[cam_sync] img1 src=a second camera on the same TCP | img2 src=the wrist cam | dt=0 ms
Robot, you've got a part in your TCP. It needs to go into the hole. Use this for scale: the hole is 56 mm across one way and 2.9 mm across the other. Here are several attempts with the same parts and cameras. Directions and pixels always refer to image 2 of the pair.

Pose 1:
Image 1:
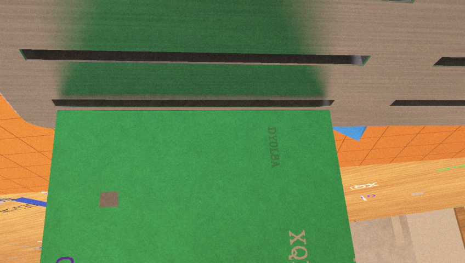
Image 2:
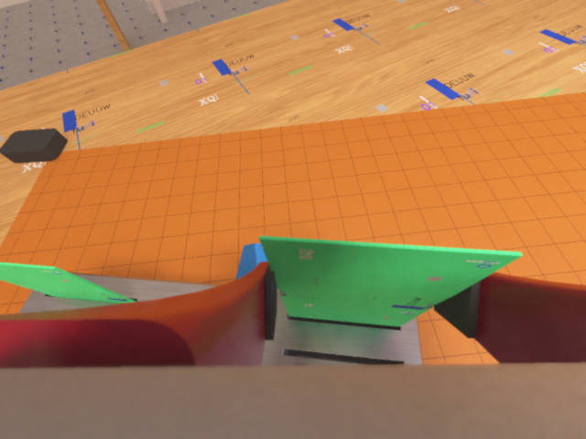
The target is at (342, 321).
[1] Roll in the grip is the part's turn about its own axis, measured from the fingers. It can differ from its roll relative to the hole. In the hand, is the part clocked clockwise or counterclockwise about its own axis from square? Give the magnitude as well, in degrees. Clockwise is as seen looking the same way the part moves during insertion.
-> clockwise, 6°

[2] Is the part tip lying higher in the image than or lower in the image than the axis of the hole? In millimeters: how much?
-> 0 mm

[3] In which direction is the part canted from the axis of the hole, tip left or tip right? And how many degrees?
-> 0°

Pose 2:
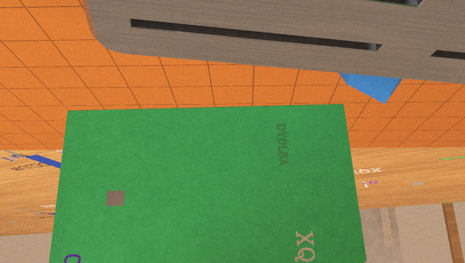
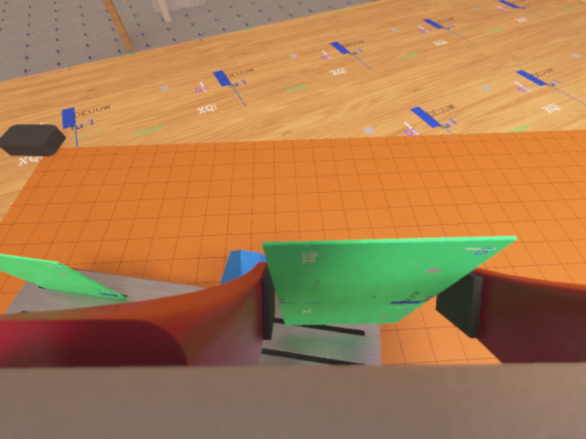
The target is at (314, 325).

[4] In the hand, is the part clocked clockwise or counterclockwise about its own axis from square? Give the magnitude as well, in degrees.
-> 0°

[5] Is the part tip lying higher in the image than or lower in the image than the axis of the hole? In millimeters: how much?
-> lower, 2 mm

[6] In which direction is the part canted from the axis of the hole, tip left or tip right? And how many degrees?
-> right, 2°

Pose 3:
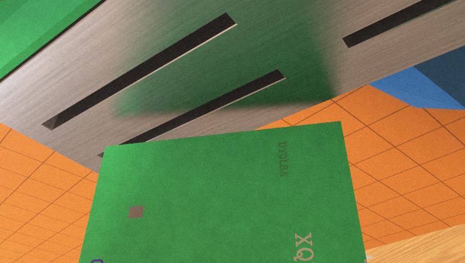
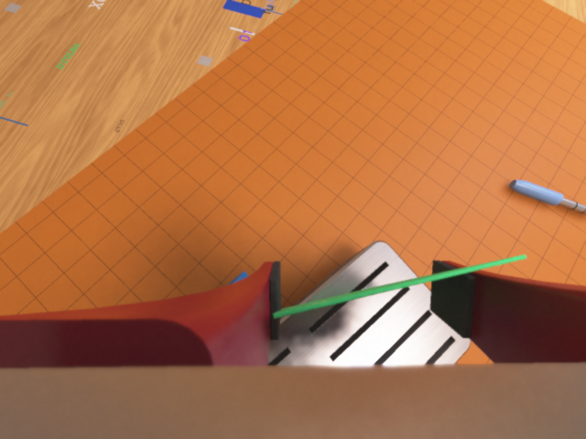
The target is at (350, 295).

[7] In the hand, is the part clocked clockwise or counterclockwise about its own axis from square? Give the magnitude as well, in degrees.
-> counterclockwise, 12°

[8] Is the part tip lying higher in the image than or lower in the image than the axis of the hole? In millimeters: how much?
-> lower, 1 mm

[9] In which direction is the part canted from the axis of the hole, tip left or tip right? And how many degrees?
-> right, 2°

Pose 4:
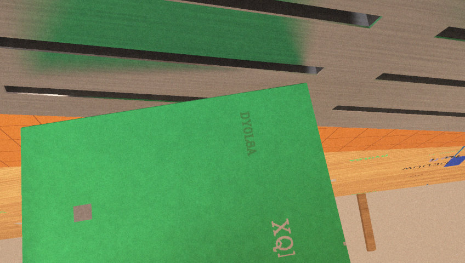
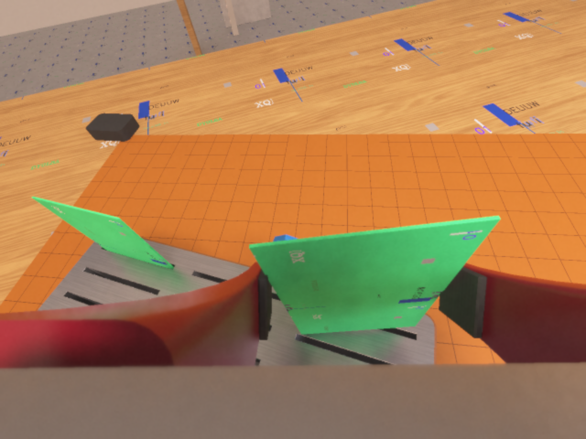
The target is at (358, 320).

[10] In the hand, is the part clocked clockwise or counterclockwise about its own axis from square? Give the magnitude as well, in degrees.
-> counterclockwise, 1°

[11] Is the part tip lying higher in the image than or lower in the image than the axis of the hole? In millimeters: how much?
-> lower, 5 mm

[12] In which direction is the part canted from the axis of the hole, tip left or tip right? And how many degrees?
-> right, 5°

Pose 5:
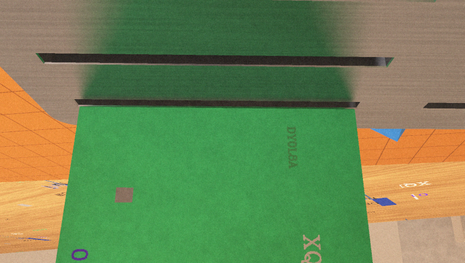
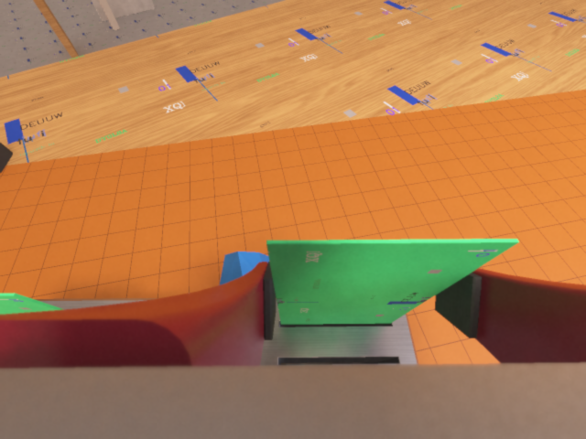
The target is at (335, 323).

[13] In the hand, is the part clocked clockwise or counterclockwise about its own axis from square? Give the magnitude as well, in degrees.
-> 0°

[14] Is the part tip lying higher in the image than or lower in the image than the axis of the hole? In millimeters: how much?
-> 0 mm

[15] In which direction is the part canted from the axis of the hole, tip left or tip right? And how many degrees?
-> 0°
